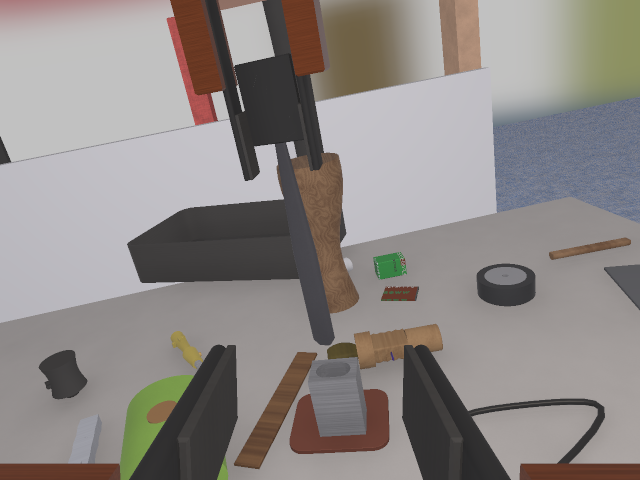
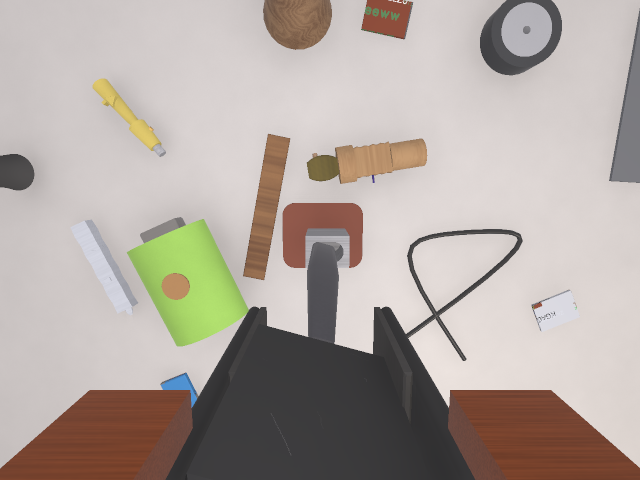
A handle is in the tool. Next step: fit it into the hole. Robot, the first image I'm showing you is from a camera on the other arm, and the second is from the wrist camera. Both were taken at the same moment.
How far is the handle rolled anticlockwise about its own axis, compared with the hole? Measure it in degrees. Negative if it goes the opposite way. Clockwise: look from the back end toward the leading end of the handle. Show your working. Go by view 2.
Across its leading end, its midline runs from [317, 245] to [330, 249]
Matched to the hole, that would run from [316, 247] to [330, 247]
So it's rolled about 15° clockwise
So: -15

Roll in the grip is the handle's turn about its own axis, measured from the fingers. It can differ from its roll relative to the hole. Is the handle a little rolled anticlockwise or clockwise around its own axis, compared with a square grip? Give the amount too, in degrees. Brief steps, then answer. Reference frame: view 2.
Across its leading end, its midline runs from [317, 245] to [330, 249]
Square in the fingers, that would run from [316, 247] to [330, 247]
So it's rolled about 15° clockwise
So: Clockwise, 15°

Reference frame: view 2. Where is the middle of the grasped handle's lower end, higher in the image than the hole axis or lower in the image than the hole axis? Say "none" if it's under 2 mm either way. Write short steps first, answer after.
Leading end at [323, 247], hole at [327, 252]
Gap along the axis ≈ 15.0 mm
Pushed straight in, it lands at [323, 243]
Its miss has a component of 8.8 px toward the top of the picture
Scale that way ≈ 1.53 px/mm
Offset = 8.8 / 1.53 = 5.8 mm
So: Higher

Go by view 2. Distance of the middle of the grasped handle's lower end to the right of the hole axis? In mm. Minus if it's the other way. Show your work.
Leading end at [323, 247], hole at [327, 252]
Gap along the axis ≈ 15.0 mm
Pushed straight in, it lands at [323, 243]
Its miss has a component of 4.2 px to the left
Scale that way ≈ 1.55 px/mm
Offset = 4.2 / 1.55 = 2.7 mm
So: -2.7

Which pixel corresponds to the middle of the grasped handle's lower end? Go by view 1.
[325, 343]

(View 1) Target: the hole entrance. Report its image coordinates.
[333, 369]

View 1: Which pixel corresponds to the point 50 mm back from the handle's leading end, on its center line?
[308, 268]

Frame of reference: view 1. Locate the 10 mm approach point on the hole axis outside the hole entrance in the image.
[330, 355]

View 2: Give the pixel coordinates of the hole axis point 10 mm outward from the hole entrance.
[327, 255]

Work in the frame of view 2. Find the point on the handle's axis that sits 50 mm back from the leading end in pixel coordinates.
[323, 268]

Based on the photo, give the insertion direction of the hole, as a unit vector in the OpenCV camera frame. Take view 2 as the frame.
[0.00, -0.14, 0.99]

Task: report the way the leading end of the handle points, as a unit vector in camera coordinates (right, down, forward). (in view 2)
[0.01, -0.14, 0.99]

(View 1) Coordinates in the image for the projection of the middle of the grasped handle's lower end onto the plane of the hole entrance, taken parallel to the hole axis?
[329, 364]
